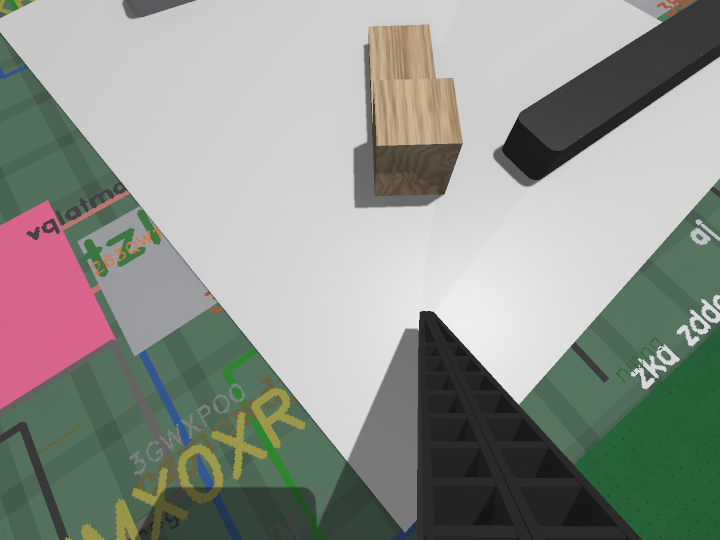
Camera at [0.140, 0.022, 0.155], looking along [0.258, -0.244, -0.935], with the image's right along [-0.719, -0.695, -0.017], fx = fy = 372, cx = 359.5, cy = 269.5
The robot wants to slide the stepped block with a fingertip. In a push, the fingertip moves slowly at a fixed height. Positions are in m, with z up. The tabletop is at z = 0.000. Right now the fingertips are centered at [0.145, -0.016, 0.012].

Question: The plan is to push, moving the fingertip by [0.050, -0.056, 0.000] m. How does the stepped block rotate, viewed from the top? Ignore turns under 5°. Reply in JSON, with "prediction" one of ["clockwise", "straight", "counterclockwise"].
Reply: {"prediction": "straight"}

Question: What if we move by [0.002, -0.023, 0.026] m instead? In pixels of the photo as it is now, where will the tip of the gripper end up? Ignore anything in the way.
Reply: [476, 256]

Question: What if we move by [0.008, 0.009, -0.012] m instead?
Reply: [392, 333]
